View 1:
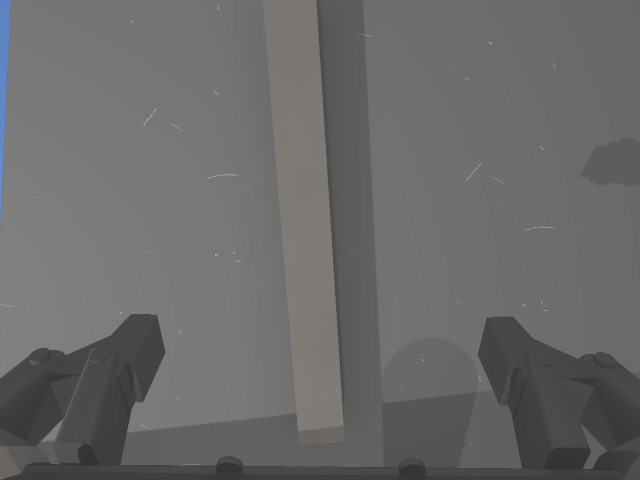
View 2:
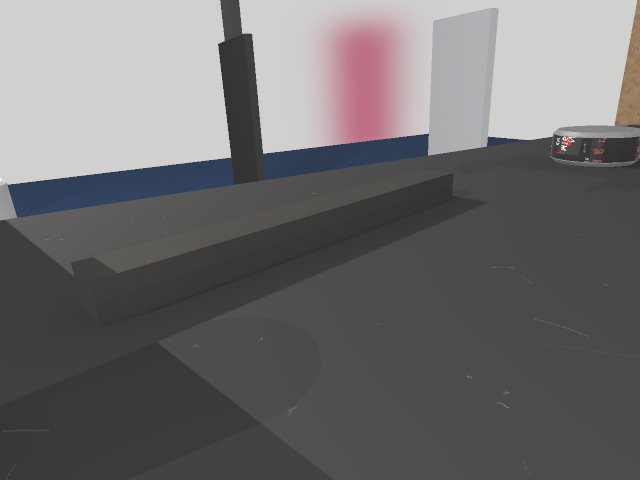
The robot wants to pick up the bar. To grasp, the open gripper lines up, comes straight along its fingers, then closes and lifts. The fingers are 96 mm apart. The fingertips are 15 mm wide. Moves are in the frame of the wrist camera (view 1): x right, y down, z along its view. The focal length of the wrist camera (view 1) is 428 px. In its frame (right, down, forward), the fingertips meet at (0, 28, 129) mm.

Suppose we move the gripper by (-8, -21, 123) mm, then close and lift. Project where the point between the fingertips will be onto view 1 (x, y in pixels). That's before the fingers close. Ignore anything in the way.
(307, 251)

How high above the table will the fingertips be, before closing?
30 mm

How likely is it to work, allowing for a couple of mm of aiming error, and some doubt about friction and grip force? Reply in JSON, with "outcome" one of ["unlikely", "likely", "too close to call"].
{"outcome": "unlikely"}
